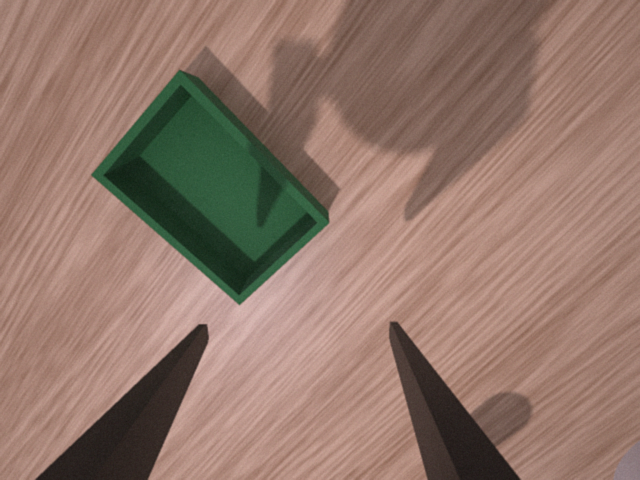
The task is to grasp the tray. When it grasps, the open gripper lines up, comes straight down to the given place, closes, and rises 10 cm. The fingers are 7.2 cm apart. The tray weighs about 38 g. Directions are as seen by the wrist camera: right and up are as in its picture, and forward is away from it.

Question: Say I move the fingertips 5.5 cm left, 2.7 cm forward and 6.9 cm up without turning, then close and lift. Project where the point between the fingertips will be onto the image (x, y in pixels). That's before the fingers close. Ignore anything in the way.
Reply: (186, 170)

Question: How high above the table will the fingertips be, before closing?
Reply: 1.6 cm

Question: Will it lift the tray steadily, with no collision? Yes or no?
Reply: No

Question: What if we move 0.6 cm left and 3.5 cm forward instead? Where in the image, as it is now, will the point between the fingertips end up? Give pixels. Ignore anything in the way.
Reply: (290, 311)

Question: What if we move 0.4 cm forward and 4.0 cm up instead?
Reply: (299, 230)
